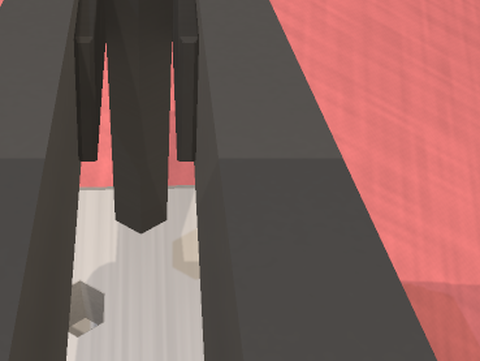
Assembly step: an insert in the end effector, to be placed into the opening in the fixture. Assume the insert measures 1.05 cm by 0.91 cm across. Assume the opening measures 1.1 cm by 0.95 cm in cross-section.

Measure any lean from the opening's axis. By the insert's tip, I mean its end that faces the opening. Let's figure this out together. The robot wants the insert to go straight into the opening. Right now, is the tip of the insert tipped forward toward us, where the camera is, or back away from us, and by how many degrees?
Back away from us, 2.0 degrees.

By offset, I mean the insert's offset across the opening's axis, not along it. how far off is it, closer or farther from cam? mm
farther, 4.1 mm

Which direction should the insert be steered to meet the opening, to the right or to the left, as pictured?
It should be steered to the left.
